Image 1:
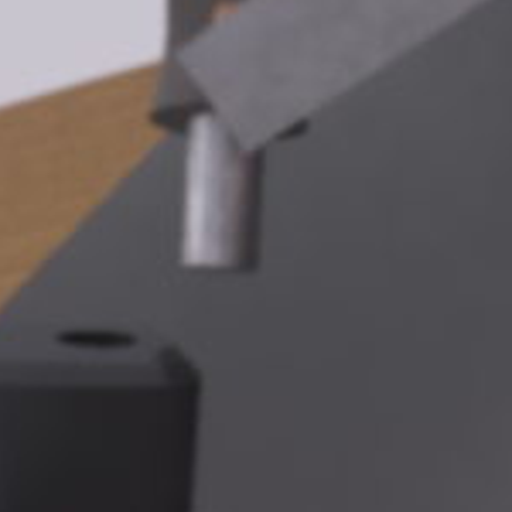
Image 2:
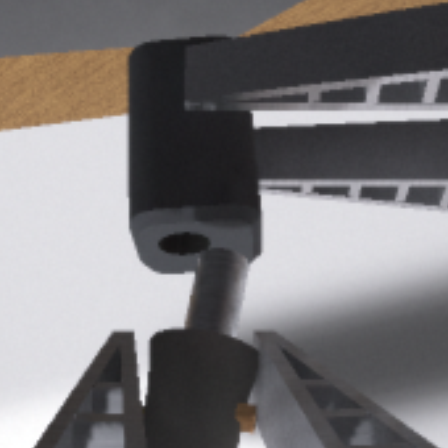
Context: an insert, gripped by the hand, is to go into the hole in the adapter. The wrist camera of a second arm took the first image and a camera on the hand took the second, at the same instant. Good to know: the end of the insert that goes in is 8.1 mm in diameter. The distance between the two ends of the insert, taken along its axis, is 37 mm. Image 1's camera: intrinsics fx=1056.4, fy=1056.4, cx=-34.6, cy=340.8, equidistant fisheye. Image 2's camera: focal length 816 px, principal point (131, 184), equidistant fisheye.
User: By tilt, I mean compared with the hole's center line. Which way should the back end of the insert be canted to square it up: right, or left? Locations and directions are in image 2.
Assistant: It should be canted right.
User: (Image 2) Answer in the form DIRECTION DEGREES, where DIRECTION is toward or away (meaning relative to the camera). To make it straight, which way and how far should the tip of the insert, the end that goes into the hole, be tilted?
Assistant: toward 3.7
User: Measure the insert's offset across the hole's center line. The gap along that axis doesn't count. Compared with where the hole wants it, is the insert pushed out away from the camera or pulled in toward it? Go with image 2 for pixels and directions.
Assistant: Pulled in
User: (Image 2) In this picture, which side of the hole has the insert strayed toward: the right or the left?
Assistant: It has strayed toward the right.
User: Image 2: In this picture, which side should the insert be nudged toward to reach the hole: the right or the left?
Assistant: It should be nudged toward the left.
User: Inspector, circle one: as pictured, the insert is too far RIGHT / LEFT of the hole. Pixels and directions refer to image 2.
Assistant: Right
